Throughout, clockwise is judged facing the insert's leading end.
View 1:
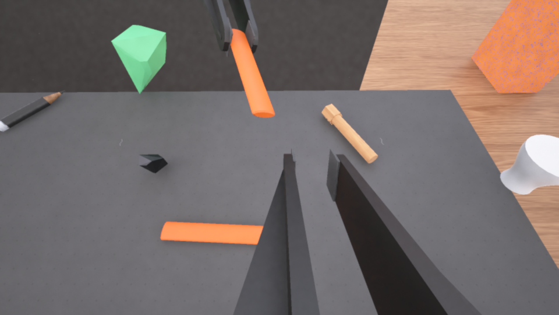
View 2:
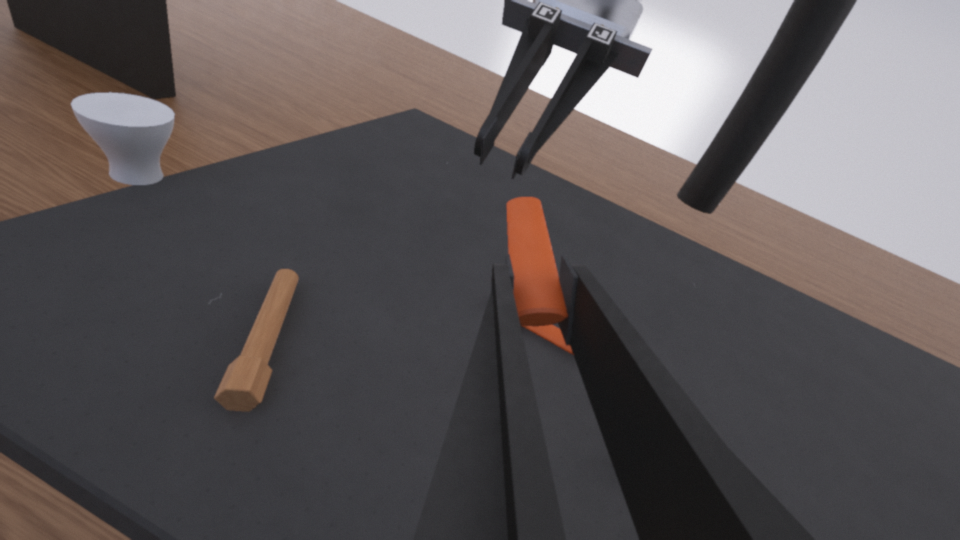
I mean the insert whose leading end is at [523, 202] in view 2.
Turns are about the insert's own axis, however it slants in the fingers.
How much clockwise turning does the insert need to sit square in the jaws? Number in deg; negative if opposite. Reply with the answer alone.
-6
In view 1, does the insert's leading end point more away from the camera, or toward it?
Toward
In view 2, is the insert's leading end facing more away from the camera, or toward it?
Away
